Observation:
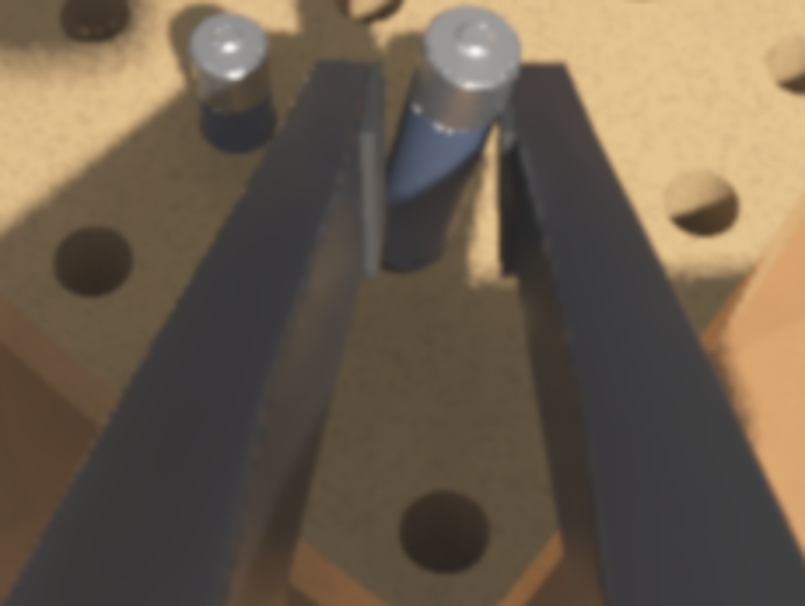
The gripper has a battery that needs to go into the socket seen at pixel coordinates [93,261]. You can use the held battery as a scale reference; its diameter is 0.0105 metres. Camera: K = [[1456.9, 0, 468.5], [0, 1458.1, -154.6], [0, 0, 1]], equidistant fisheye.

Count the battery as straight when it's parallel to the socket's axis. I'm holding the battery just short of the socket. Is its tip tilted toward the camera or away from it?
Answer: Away from the camera.
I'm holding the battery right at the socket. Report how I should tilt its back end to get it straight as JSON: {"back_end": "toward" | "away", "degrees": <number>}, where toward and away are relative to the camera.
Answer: {"back_end": "away", "degrees": 3}
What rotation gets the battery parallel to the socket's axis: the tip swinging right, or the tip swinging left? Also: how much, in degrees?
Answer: 8° right
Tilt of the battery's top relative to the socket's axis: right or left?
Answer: right
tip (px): (407, 235)
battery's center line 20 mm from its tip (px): (434, 158)
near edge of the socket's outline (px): (96, 297)
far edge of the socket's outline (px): (89, 225)
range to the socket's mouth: 20.1 cm
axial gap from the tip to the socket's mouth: 9.5 mm
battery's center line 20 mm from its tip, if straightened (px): (409, 155)
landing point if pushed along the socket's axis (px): (406, 269)
